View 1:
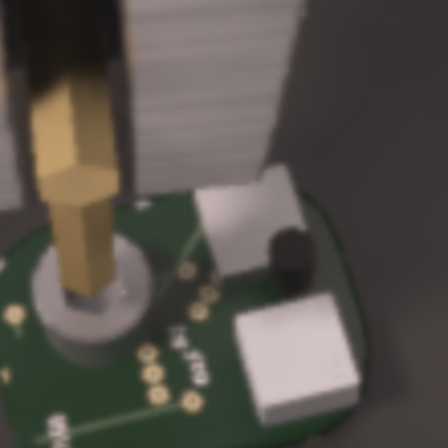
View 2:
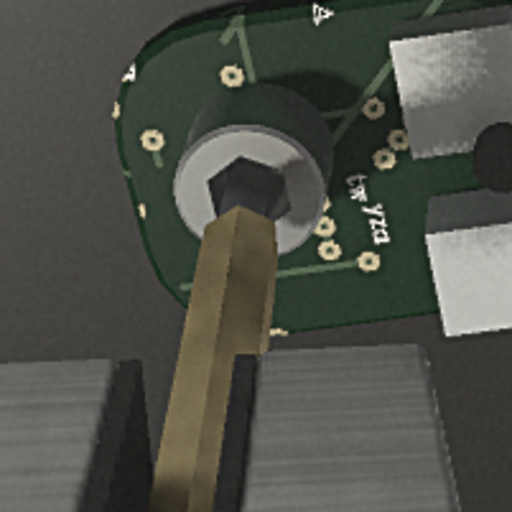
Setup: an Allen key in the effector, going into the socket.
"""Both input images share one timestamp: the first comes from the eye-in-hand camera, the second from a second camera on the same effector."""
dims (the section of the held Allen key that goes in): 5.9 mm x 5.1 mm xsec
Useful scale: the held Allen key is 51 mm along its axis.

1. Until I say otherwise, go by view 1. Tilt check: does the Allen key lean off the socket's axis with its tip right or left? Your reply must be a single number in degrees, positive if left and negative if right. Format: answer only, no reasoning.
4

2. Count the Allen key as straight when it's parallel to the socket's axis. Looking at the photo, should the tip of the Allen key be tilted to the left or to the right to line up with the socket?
To the right.

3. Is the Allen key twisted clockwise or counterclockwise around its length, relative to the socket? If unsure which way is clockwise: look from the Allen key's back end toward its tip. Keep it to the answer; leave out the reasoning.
Clockwise

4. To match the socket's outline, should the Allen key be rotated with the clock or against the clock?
against

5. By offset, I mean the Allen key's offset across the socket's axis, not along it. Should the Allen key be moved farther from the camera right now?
Yes

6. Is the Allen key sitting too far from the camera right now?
No

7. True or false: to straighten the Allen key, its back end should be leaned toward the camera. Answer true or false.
true

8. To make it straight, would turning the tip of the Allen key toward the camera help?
No
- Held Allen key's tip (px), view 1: [87, 270]
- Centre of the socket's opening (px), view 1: [91, 284]
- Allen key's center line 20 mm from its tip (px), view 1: [76, 167]
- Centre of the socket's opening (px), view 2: [249, 195]
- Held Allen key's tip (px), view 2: [242, 240]
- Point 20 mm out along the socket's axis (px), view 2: [213, 329]
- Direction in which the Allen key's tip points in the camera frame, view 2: [-0.06, -0.39, 0.92]
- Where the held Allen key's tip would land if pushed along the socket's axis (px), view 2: [251, 205]
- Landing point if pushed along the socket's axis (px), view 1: [93, 292]
